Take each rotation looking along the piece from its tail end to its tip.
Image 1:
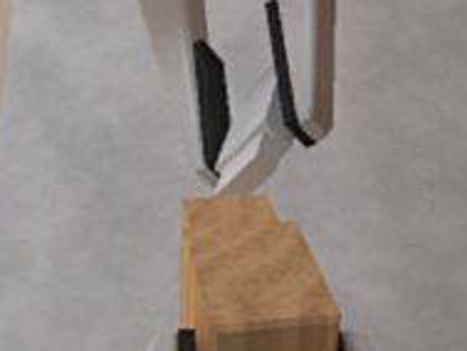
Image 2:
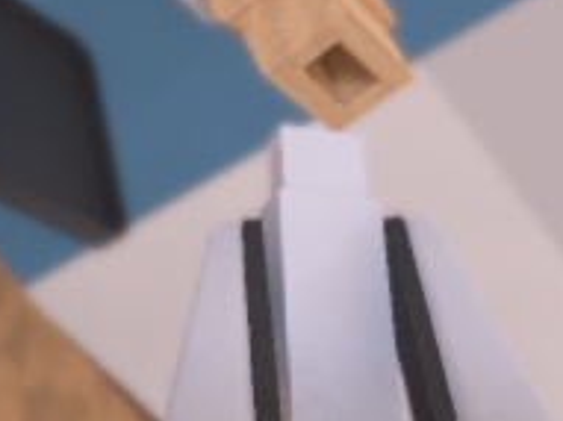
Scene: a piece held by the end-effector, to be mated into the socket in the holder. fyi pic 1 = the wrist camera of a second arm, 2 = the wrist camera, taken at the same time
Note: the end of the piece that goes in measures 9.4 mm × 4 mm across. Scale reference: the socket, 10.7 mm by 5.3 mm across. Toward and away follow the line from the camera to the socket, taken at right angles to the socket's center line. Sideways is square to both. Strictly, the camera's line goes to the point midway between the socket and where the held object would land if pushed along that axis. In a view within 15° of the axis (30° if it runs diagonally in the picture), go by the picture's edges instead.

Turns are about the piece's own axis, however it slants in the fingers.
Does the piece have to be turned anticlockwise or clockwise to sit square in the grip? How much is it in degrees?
18° anticlockwise
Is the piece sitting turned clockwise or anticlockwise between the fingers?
clockwise
